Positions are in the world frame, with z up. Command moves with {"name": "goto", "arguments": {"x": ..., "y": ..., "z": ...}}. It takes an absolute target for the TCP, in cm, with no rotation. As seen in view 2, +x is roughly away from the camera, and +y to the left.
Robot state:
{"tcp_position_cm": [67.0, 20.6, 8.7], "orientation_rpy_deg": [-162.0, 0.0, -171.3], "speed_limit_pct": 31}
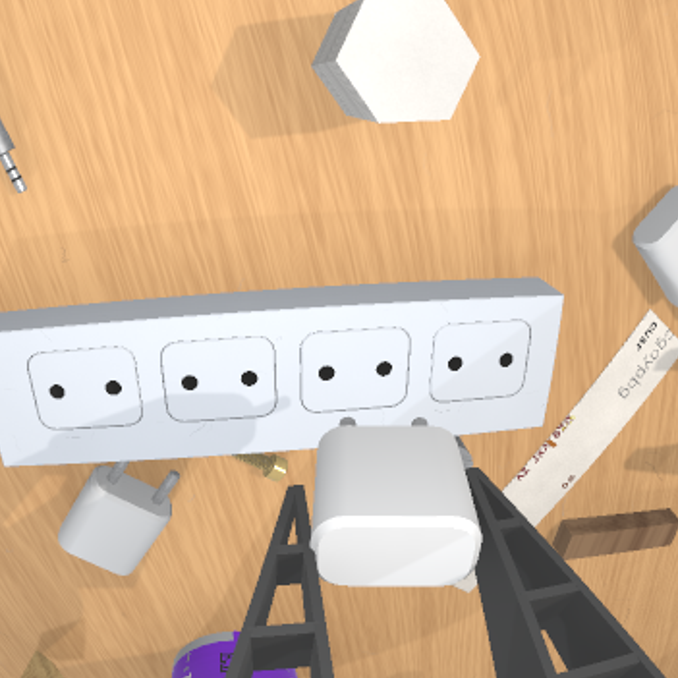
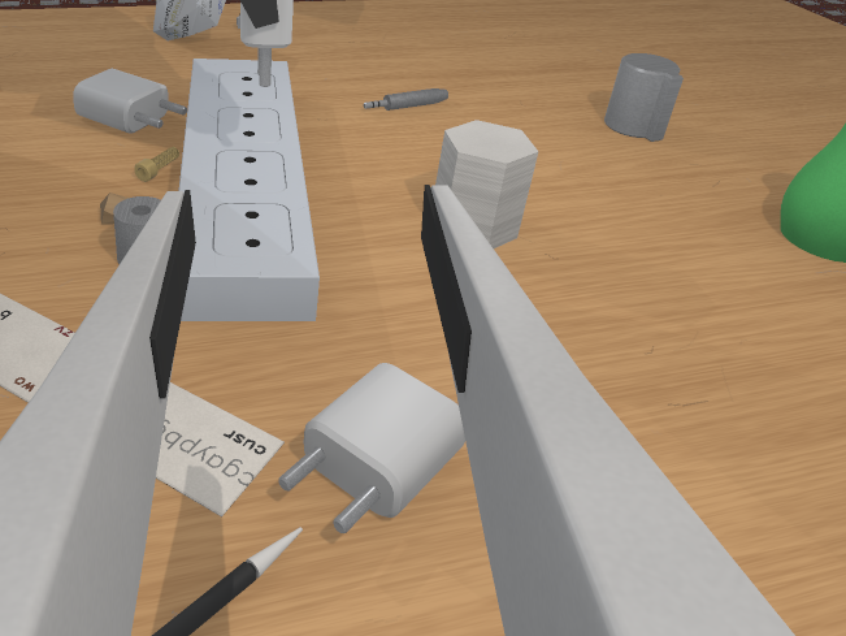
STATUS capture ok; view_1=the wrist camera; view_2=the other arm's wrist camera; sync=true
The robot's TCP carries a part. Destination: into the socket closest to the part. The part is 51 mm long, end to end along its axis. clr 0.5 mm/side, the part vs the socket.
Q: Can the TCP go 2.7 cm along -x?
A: {"name": "goto", "arguments": {"x": 64.3, "y": 20.6, "z": 8.7}}
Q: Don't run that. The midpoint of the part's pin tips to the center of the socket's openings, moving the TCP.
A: {"name": "goto", "arguments": {"x": 66.9, "y": 21.0, "z": 4.7}}
